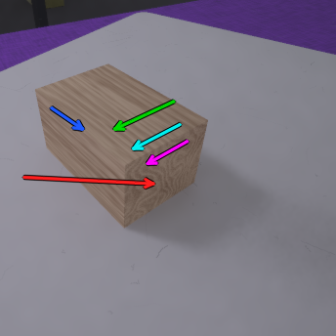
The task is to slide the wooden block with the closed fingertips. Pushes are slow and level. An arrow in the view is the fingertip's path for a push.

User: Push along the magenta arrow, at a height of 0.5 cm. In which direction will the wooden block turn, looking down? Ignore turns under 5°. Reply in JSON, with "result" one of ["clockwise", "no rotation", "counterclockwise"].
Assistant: {"result": "clockwise"}

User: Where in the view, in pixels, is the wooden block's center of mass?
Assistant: [115, 136]

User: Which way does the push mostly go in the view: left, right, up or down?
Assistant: left
